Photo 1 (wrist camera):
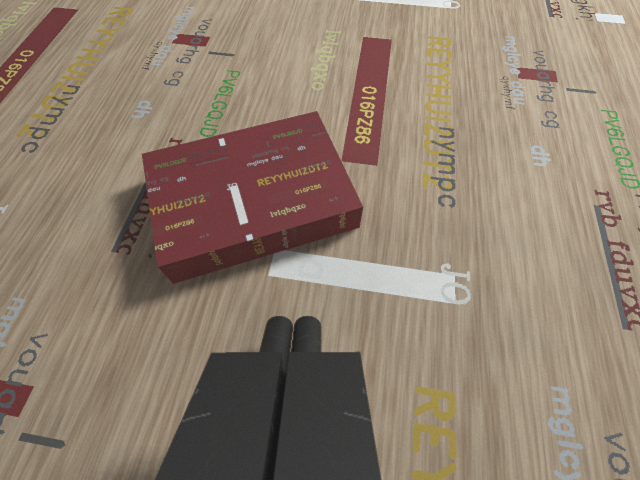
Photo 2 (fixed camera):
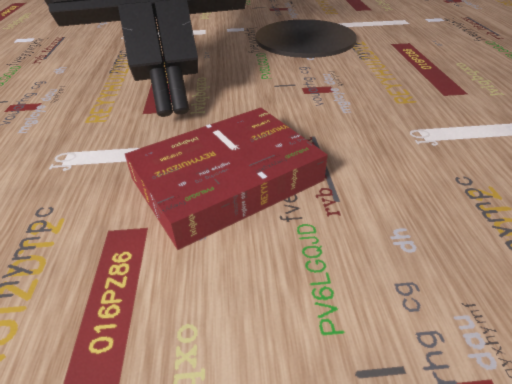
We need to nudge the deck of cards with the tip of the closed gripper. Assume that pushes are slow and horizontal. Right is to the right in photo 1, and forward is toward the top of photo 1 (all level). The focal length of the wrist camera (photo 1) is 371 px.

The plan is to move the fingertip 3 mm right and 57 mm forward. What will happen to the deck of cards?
It slides, and turns counterclockwise by about 20° (seen from above).

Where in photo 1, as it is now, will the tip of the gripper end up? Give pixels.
[303, 198]

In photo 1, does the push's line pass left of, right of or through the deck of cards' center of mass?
Right of it
